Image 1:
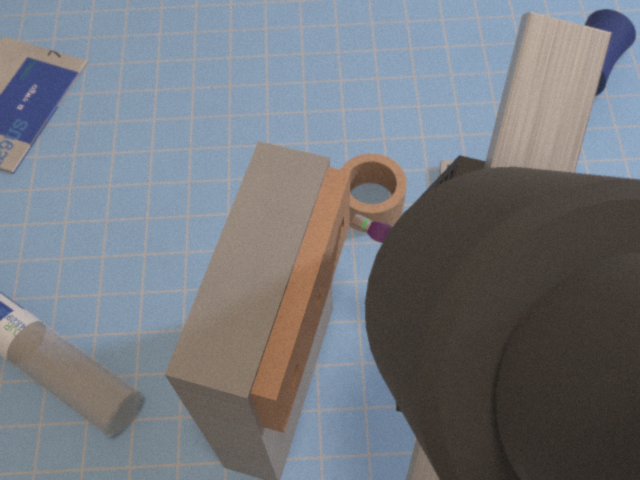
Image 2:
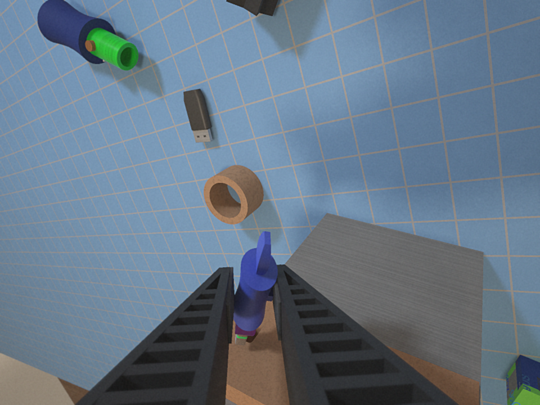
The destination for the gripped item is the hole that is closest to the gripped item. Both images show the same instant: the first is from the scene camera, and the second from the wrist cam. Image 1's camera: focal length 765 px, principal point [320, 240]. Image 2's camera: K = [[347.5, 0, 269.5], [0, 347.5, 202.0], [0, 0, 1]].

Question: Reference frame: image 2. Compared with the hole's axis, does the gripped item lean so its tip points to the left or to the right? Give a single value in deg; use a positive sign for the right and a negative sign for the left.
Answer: -11.8
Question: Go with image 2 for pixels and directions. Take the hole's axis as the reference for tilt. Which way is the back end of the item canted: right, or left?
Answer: It's canted right.
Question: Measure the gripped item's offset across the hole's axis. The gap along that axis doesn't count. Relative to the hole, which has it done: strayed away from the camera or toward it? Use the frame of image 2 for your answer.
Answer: toward
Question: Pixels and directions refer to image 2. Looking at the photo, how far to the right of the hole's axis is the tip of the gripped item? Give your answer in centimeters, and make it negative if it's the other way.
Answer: -0.41
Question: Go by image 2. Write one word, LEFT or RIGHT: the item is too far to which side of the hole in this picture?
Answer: LEFT
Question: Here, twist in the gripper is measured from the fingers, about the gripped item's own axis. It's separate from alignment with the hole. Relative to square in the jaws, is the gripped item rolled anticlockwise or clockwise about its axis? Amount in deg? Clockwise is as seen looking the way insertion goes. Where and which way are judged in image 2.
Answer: clockwise, 2.3 degrees
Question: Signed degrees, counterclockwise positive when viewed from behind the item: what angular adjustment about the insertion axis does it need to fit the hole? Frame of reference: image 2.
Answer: -31.4
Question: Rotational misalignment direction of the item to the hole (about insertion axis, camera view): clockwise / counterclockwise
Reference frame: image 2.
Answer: counterclockwise
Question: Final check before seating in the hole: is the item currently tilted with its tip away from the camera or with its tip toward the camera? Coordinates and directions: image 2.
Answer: It is tilted with its tip 7.5° away from the camera.
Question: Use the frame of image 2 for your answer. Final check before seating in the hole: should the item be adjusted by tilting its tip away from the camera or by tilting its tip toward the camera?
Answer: It should be adjusted by tilting its tip 7.5° toward the camera.
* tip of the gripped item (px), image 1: [355, 218]
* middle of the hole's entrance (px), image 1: [342, 225]
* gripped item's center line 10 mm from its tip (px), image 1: [379, 230]
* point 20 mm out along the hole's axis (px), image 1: [394, 238]
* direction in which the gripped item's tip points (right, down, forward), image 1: [-0.86, -0.44, 0.24]
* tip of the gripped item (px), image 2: [240, 336]
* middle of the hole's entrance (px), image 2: [251, 333]
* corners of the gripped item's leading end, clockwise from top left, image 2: [235, 326], [245, 328], [245, 346], [234, 345]
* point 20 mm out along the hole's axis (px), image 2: [249, 292]
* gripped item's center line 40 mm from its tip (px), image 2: [262, 255]
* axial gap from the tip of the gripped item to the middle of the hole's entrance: 0.47 cm
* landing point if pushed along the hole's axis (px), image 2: [240, 345]
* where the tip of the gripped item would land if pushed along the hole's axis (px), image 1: [342, 215]
